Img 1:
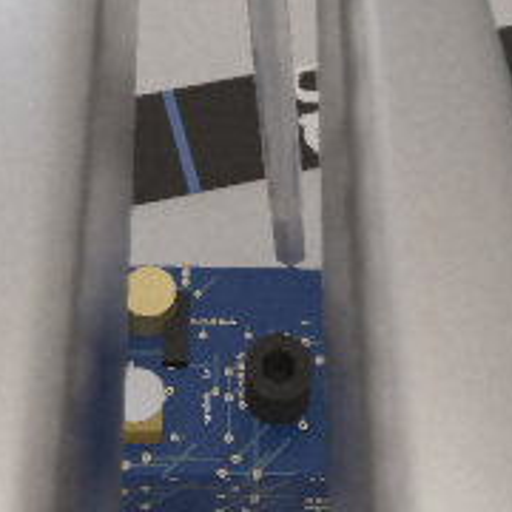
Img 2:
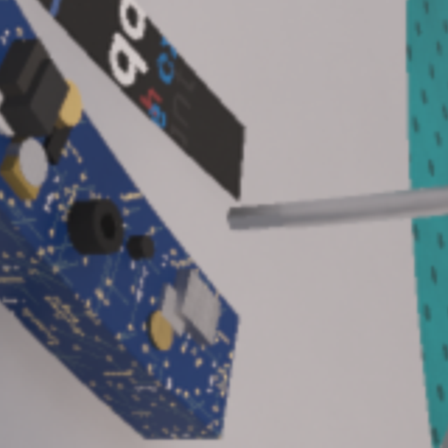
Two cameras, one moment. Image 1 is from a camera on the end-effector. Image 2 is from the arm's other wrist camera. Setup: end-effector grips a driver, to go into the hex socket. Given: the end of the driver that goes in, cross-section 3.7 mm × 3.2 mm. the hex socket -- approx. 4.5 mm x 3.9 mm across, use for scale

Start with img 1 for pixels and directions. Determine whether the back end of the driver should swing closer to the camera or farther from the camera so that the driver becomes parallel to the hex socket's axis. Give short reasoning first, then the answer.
Tip at (290, 252)
30 mm back along its center line: (275, 95)
If it were straight, that would be at (308, 63)
The difference has a component of 31.9 px closer to the camera
At about 8.09 px/mm, that's 31.9 / 8.09 = 3.9 mm
Its back end leans asin(3.9 / 30) = 7° that way, so its tip points farther from the camera
=> Farther
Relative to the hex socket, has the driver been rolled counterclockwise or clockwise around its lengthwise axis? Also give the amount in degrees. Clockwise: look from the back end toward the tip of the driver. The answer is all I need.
0°
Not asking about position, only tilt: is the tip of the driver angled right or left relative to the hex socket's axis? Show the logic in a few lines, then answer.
Tip at (290, 252)
30 mm back along its center line: (275, 95)
If it were straight, that would be at (308, 63)
The difference has a component of 29.0 px left
At about 10.31 px/mm, that's 29.0 / 10.31 = 2.8 mm
Its back end leans asin(2.8 / 30) = 5° that way, so its tip points right
=> Right
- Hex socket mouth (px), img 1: (279, 365)
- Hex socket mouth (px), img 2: (109, 226)
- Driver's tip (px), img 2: (232, 219)
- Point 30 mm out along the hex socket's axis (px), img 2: (275, 211)
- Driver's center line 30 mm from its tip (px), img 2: (411, 203)
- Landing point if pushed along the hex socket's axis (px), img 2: (107, 230)
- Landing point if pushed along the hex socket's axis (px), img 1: (279, 372)
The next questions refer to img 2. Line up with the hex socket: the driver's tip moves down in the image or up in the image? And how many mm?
Up, 0.6 mm
